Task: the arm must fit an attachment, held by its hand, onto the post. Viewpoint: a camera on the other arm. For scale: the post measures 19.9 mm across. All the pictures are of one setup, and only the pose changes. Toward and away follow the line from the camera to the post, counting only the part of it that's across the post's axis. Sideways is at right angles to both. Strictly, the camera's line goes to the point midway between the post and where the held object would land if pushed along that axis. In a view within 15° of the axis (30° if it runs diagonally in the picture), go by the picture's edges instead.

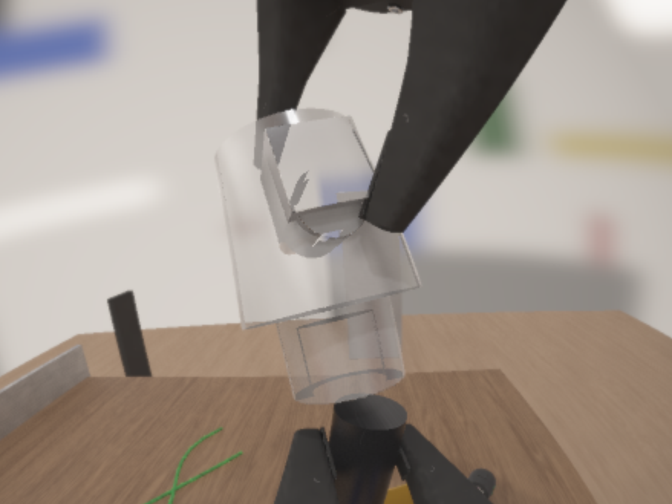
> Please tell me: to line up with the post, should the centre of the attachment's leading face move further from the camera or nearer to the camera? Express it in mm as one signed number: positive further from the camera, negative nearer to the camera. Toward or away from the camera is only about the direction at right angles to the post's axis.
-1.5
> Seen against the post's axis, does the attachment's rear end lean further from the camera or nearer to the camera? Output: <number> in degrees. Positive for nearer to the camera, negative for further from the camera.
-8.4
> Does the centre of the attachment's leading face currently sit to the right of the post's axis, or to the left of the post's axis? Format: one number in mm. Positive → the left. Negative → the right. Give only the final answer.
6.7
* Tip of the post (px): [370, 409]
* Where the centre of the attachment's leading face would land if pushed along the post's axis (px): [346, 403]

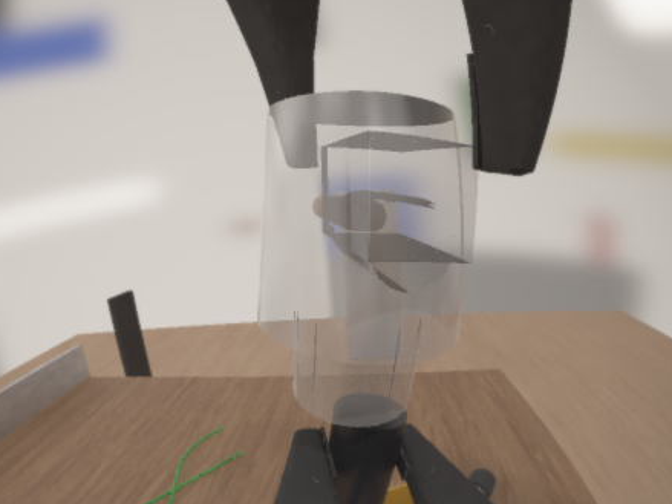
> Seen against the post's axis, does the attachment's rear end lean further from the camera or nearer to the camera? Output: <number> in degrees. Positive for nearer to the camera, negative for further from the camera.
8.1
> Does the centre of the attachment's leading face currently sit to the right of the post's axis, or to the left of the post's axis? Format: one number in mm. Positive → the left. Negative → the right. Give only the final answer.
5.8
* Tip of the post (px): [370, 409]
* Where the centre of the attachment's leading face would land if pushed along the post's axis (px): [349, 407]
